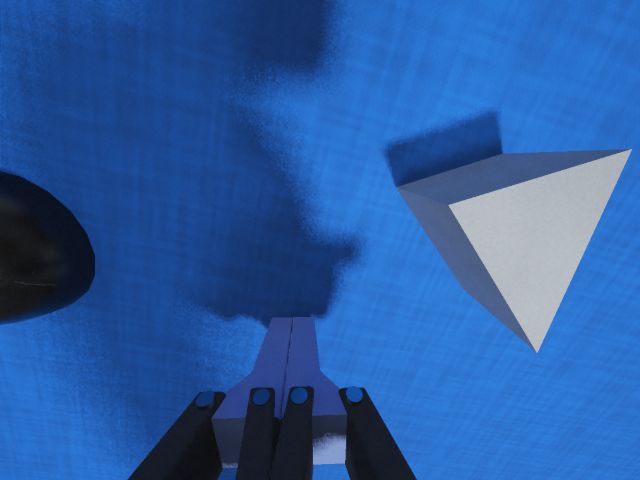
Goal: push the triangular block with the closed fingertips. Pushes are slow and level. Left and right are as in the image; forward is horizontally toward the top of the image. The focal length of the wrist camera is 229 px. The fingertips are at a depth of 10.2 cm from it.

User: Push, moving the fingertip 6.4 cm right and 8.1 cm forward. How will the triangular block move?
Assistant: It slides, and turns clockwise by about 60° (seen from above).

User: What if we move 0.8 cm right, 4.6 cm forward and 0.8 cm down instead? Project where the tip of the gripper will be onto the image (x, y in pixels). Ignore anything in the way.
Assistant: (311, 231)

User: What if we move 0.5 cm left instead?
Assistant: (282, 336)
